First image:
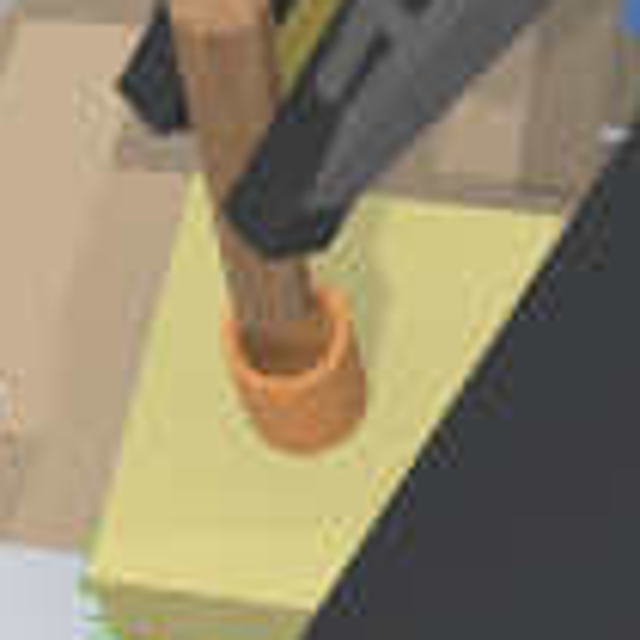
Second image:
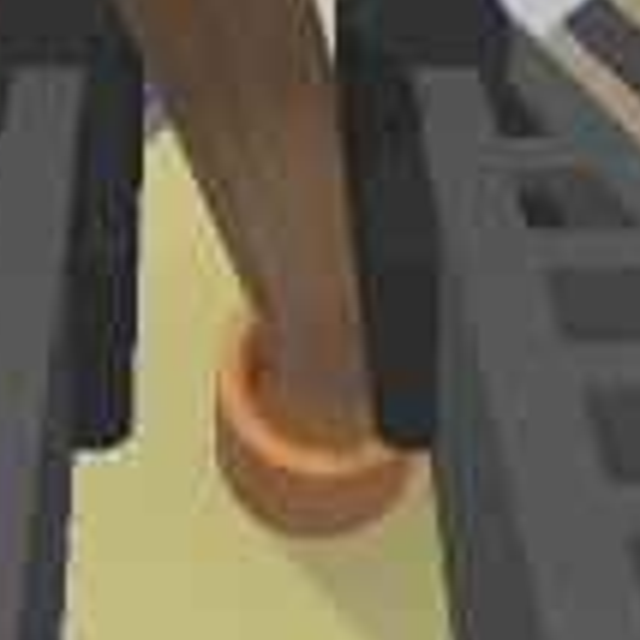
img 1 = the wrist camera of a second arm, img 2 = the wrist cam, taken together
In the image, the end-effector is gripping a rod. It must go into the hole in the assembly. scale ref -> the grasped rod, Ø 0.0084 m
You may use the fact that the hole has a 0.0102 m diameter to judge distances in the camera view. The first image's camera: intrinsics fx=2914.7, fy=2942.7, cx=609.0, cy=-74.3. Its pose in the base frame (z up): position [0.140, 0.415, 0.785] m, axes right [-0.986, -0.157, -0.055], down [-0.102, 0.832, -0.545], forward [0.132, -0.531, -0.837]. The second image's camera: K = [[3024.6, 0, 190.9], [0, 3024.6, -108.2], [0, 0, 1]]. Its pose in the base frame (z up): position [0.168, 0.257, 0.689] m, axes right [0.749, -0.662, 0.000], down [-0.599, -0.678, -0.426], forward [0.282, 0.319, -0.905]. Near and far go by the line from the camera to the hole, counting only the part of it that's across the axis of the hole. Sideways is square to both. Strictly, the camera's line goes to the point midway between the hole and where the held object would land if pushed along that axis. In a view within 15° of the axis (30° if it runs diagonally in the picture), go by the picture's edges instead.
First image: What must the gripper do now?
Tilt the rod's tail end 3 degrees left and 8 degrees away from the camera, pivoting on its leading end. Shift the rod 0.6 mm towards the camera. Then push it straight in.
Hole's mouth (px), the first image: (284, 330)
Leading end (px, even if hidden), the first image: (272, 299)
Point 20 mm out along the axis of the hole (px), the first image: (255, 244)
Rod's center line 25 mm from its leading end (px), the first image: (256, 212)
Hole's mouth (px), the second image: (325, 367)
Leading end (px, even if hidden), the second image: (340, 338)
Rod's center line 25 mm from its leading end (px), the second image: (292, 204)
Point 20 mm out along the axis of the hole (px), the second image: (339, 267)
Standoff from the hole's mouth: 6.3 mm
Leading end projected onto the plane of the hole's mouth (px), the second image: (335, 368)
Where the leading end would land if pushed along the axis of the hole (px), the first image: (281, 326)
